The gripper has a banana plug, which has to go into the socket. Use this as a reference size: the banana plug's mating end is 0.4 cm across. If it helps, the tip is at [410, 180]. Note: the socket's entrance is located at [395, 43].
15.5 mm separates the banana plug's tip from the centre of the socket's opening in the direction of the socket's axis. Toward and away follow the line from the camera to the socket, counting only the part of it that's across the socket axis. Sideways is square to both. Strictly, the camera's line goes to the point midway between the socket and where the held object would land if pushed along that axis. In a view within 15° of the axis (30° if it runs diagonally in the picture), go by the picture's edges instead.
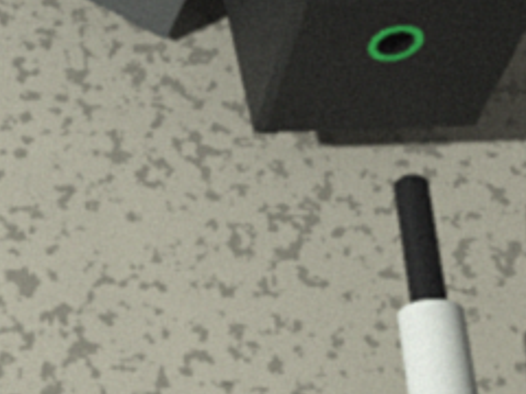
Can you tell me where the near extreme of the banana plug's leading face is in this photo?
[408, 174]
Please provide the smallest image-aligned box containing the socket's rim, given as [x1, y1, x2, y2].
[376, 30, 415, 55]
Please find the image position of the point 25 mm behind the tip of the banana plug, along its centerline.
[439, 369]
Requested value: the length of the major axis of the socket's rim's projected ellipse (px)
41 px
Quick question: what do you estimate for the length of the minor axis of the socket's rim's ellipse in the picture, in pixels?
23 px
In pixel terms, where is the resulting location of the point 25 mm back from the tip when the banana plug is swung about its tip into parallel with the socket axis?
[465, 363]
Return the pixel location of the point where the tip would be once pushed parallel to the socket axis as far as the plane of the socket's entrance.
[380, 81]
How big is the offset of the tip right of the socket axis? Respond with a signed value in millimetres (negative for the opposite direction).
-3
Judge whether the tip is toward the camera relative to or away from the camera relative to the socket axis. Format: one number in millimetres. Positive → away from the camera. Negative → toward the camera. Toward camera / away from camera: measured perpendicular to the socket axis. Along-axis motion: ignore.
7
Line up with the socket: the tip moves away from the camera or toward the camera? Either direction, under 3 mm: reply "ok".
toward
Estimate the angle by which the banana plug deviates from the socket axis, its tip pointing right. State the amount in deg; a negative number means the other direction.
6
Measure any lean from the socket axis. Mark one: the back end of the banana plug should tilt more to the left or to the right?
right
